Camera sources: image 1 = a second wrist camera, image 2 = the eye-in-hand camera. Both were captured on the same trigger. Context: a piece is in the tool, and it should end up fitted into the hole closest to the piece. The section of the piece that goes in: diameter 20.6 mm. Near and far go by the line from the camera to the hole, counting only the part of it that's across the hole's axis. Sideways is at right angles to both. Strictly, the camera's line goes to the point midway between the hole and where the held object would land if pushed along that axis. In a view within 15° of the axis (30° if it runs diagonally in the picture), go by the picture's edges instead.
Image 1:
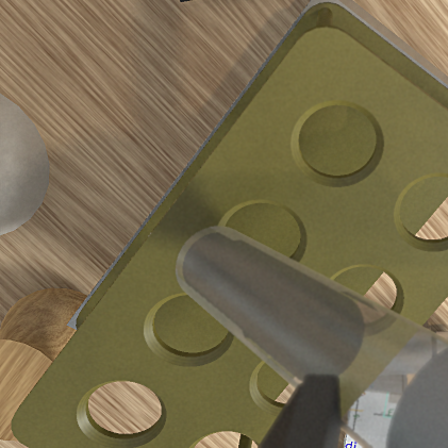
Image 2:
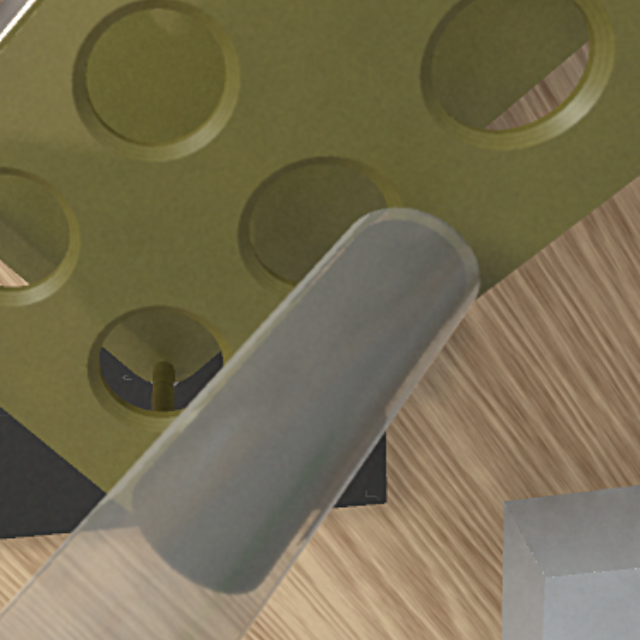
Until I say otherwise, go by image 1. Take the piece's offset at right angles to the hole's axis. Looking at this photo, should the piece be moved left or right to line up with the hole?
It should be moved right.

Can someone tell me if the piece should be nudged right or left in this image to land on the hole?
It should be nudged right.

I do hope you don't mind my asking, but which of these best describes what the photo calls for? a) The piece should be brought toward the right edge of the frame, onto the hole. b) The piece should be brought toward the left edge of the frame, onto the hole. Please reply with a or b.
a

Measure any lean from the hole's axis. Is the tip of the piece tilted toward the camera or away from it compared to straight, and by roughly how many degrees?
Away from the camera, 22°

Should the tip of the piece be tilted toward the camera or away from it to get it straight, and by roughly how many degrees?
Toward the camera, 22°

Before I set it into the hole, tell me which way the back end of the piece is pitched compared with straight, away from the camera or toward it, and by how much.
Toward the camera by 22°

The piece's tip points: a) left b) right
a

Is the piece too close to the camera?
No.
